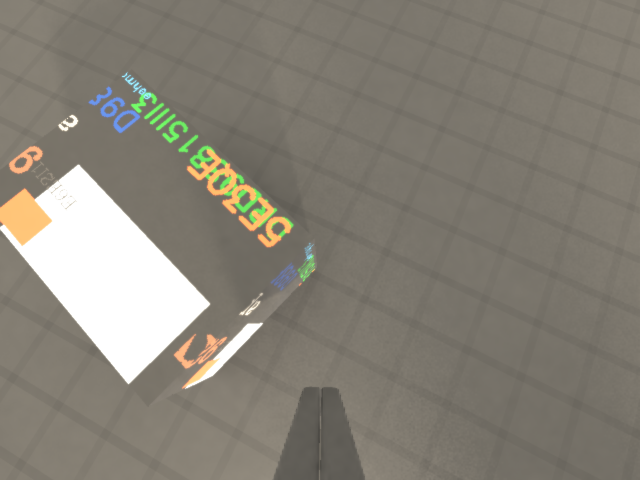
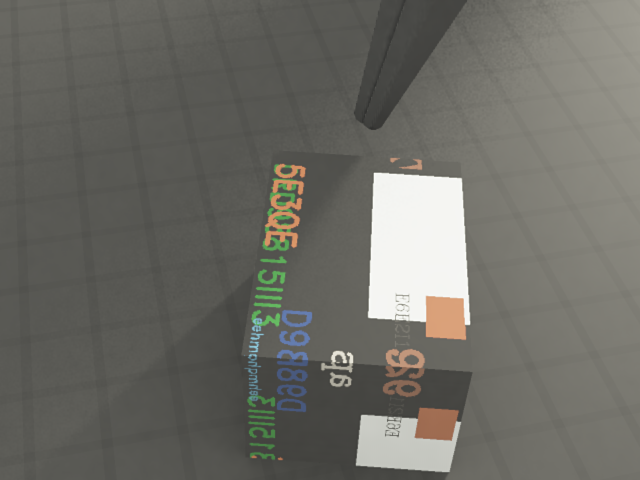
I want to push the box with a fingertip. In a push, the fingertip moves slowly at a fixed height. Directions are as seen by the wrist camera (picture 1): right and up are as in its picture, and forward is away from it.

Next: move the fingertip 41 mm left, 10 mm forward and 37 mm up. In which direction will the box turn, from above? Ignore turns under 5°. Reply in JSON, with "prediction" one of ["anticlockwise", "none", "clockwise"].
{"prediction": "none"}

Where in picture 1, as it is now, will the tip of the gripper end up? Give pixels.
(196, 268)

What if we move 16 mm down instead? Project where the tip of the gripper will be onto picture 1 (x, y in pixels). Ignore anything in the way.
(320, 447)

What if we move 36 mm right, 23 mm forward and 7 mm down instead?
(416, 380)
